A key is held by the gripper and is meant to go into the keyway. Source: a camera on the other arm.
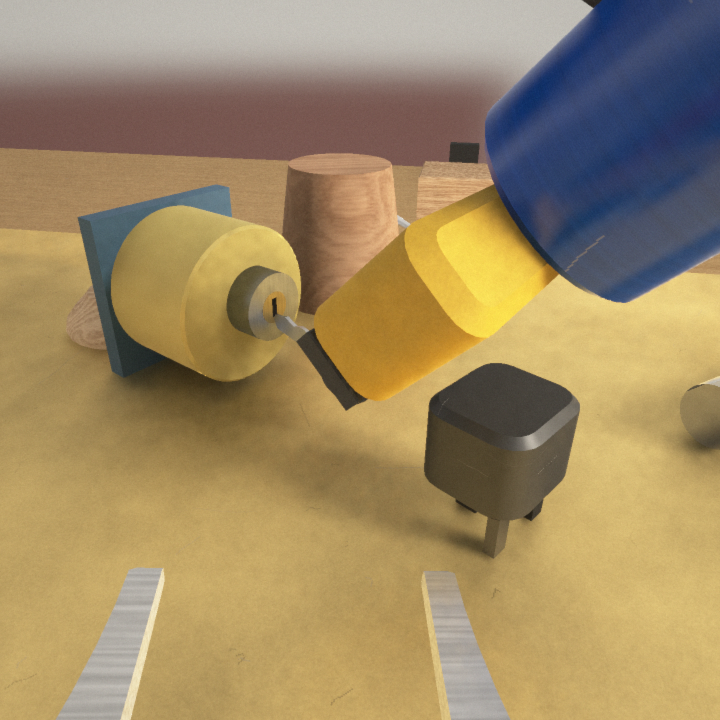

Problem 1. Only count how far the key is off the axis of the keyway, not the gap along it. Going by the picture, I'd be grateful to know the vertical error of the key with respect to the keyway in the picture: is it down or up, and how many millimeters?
Down, 3.4 mm
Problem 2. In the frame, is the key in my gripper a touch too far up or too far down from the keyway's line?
down
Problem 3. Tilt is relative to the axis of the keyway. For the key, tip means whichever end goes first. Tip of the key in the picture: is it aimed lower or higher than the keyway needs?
higher
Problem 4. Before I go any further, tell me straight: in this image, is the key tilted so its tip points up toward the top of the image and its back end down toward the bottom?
Yes
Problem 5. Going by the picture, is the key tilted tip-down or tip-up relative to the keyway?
tip-up
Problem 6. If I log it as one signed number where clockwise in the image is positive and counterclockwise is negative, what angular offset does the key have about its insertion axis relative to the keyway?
9°
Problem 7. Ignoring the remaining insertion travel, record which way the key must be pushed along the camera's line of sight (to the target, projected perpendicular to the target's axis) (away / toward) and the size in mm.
Toward, 2.5 mm
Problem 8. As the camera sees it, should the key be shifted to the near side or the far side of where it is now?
the near side
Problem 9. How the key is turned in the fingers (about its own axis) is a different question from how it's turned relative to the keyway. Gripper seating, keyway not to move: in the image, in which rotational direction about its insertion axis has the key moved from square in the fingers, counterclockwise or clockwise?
Clockwise
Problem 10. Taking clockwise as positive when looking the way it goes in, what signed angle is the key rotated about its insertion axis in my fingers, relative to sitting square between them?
8°
